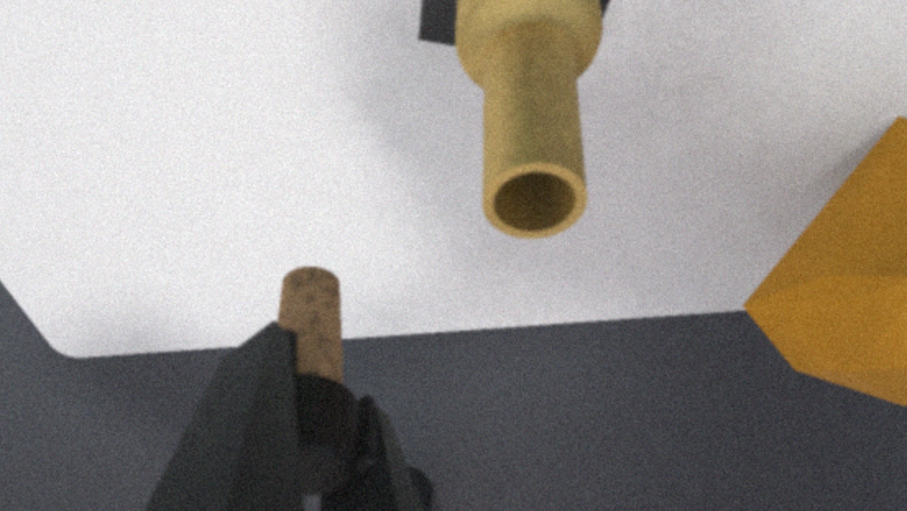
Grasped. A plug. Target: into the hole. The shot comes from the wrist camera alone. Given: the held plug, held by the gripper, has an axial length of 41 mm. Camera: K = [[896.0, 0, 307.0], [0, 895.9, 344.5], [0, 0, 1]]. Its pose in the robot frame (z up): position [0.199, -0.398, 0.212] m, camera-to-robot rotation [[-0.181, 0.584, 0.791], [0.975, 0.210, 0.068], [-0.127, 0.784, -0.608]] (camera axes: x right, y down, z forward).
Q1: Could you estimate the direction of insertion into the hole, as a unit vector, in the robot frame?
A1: [0.00, 0.00, -1.00]
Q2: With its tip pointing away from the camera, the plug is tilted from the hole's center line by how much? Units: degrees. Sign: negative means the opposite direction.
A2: -2
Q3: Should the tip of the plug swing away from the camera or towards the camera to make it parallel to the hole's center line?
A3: away
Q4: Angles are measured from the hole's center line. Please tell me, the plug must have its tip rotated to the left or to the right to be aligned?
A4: To the right.
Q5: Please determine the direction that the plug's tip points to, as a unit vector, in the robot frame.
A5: [-0.02, -0.09, -1.00]
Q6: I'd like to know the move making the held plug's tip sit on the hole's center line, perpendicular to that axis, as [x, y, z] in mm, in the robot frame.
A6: [-30.4, 32.8, 0.0]
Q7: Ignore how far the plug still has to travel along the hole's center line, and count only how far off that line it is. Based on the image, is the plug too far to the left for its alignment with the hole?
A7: Yes
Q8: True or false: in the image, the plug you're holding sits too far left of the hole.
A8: True
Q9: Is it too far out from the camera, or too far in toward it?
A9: Too far out from the camera, 22.3 mm.
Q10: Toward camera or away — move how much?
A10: 22.3 mm toward the camera.
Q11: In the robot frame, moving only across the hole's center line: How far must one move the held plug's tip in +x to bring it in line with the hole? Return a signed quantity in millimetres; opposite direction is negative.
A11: -30.4
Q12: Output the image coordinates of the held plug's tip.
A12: [311, 284]
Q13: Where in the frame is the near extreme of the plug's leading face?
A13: [309, 265]
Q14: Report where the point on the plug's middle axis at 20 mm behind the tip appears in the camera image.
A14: [306, 371]
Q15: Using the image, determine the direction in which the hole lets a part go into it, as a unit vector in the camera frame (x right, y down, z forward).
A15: [0.13, -0.78, 0.61]
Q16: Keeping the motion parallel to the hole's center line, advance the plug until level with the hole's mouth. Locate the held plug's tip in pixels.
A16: [312, 276]
